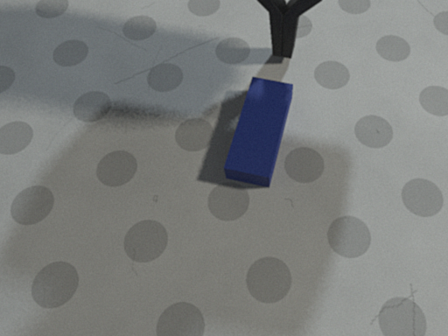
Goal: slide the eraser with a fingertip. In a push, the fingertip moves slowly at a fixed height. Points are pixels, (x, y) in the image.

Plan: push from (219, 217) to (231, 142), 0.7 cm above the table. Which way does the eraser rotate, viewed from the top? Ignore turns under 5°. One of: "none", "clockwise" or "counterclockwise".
clockwise
